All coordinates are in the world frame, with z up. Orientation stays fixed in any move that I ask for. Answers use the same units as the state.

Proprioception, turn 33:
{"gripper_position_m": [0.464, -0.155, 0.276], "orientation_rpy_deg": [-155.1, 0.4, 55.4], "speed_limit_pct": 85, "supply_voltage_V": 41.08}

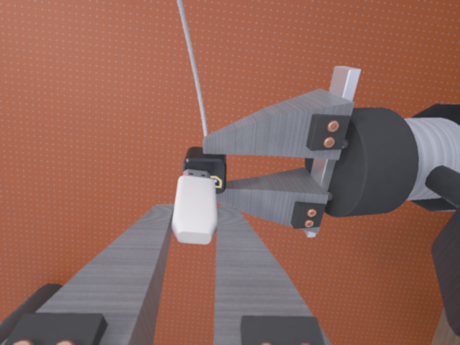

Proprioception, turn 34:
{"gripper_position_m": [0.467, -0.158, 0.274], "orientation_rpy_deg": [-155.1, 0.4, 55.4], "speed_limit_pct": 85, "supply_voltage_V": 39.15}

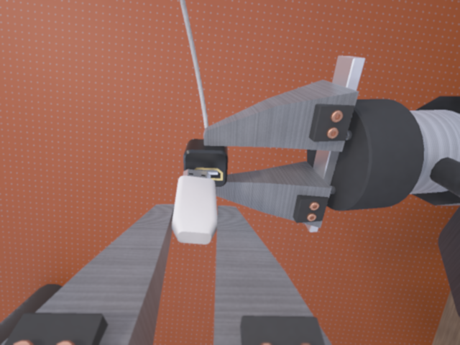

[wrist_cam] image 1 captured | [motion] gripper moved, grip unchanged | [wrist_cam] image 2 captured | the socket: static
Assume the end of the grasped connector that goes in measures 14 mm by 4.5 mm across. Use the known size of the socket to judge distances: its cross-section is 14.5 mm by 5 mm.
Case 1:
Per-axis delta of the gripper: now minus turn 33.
[0.003, -0.003, -0.002]
